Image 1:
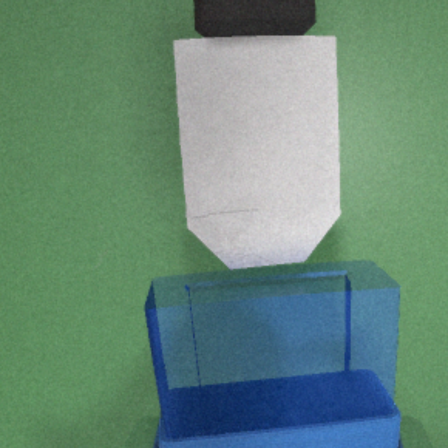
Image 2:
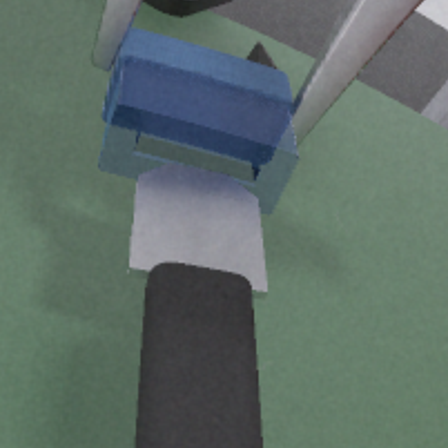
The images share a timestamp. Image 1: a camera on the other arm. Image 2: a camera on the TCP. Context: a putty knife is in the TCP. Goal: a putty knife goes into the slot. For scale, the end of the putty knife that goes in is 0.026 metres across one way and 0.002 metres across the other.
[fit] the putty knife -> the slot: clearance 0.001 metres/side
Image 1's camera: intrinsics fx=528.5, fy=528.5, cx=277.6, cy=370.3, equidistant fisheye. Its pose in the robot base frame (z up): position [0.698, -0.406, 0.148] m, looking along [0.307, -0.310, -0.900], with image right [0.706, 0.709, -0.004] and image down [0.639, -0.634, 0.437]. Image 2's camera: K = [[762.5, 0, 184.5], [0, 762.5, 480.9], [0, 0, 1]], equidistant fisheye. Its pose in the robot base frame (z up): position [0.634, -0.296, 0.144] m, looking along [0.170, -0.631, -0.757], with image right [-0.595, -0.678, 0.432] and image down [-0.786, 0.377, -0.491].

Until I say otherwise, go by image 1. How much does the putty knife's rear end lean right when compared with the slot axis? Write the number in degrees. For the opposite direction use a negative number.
0.0
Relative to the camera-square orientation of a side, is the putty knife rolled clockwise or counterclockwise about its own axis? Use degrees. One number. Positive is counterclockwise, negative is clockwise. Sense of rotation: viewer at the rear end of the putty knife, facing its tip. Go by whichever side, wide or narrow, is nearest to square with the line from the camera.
10.8
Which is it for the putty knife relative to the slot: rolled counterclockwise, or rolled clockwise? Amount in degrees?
4.9° counterclockwise
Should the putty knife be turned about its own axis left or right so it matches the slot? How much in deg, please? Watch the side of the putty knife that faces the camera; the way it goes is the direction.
4.9° left
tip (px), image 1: [267, 264]
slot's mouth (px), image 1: [269, 280]
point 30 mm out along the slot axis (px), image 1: [260, 104]
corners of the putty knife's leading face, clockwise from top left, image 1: [229, 267], [302, 260], [304, 261], [230, 269]
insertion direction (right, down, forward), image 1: [0.04, 0.89, 0.45]
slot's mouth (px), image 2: [198, 161]
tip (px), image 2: [197, 170]
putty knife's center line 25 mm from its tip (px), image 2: [198, 237]
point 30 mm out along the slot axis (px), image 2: [198, 241]
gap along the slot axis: 3 mm
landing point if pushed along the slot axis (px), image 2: [197, 164]
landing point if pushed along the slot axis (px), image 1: [268, 279]
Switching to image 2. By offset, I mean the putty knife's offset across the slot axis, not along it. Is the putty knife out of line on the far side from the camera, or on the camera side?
On the far side from the camera, 1 mm.
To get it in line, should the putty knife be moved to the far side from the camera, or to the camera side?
To the camera side, 1 mm.
